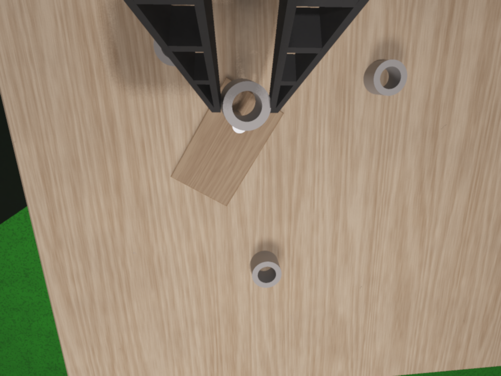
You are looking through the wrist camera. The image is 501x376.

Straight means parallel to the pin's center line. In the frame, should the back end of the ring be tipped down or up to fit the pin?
up
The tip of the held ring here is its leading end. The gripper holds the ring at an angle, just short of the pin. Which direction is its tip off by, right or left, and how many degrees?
Left, 5 degrees
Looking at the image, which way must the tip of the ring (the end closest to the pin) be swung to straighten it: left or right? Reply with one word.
right
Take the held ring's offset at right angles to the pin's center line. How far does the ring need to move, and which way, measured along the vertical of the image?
14.4 mm toward the bottom
